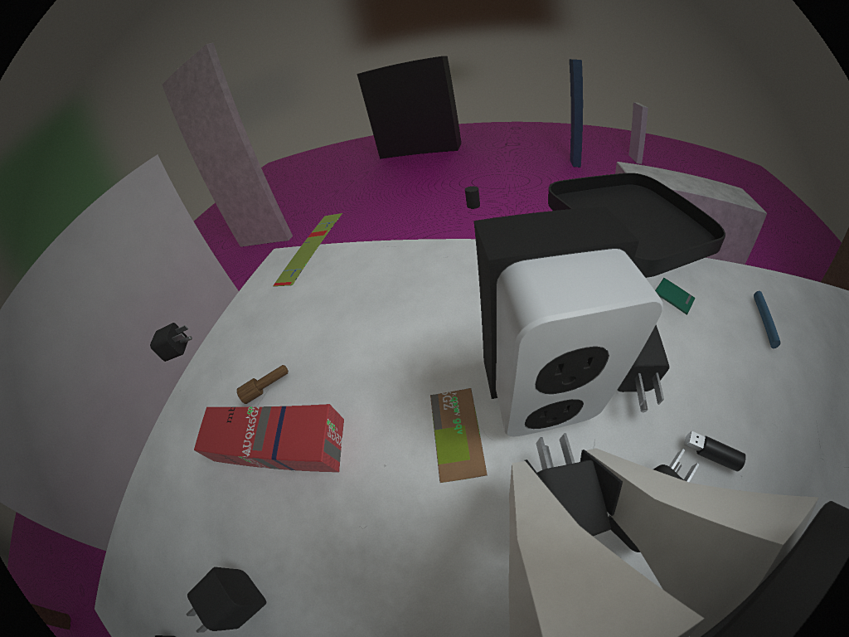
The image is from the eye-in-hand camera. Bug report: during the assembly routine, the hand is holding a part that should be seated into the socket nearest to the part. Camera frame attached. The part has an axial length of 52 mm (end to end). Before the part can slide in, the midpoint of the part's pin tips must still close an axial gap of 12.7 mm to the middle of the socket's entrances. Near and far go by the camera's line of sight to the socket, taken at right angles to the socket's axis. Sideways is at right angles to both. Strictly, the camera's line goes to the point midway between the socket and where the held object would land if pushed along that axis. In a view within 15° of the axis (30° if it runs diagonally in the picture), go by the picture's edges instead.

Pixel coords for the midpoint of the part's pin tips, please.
x=547, y=442
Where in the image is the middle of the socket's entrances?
x=554, y=415
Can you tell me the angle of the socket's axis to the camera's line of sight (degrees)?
70 degrees
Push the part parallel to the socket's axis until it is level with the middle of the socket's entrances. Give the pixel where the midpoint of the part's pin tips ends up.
x=541, y=419
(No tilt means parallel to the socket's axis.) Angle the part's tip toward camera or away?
toward
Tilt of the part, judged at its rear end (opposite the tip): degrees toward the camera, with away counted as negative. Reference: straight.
5°
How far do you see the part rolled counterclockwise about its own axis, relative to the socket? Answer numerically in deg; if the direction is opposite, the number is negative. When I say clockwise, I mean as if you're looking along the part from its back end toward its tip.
-10
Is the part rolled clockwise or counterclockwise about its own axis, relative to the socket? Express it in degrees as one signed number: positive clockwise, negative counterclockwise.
+10
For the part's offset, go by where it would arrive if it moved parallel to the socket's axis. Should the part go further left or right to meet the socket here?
right
